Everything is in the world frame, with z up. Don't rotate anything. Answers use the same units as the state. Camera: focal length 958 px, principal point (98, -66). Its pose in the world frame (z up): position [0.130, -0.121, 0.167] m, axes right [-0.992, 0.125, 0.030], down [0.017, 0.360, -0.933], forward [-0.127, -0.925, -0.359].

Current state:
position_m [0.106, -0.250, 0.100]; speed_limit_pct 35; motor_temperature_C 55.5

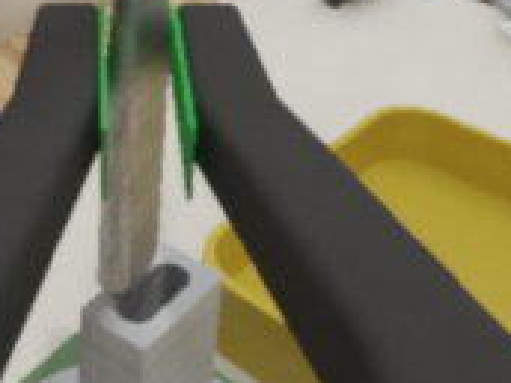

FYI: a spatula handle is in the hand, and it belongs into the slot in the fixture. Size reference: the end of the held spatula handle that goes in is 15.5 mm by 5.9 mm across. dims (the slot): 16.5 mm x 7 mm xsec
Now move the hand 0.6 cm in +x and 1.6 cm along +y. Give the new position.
[0.112, -0.234, 0.100]
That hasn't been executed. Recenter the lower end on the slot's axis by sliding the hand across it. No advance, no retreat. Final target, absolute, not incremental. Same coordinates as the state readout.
[0.102, -0.249, 0.100]
